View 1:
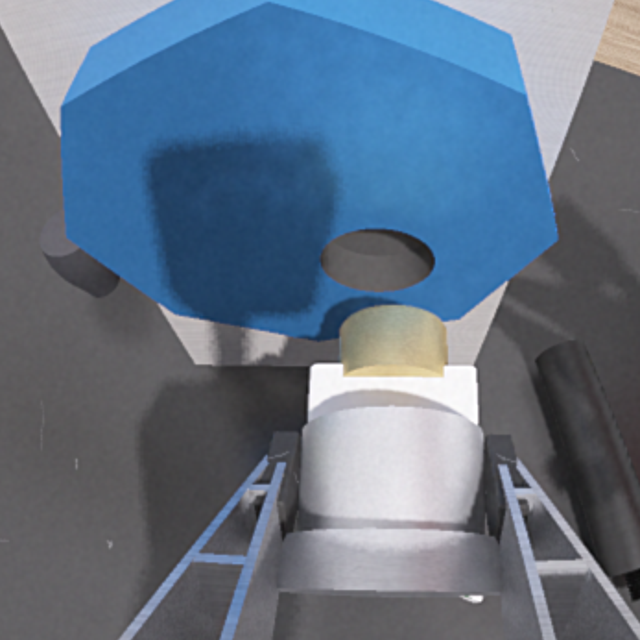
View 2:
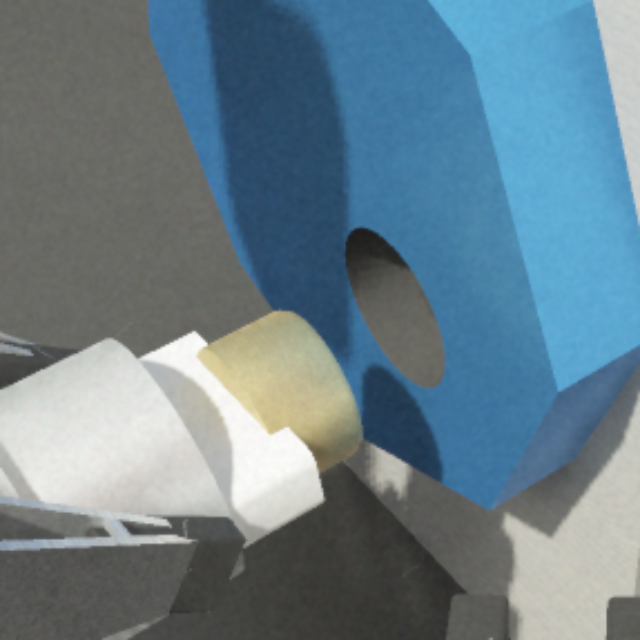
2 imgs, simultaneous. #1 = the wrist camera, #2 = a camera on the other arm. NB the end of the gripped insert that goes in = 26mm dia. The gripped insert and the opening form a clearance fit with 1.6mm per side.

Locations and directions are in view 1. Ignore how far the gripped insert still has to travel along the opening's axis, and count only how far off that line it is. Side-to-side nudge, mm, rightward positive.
-4 mm
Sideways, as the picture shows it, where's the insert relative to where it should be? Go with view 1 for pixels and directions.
Too far right
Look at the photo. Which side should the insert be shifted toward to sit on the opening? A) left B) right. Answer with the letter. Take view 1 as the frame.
A
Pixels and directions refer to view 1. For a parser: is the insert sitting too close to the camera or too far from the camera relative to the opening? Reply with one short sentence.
It is too far from the camera.
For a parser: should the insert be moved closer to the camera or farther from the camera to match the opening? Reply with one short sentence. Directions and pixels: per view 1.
It should be moved closer to the camera.
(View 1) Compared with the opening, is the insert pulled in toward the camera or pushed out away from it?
Pushed out
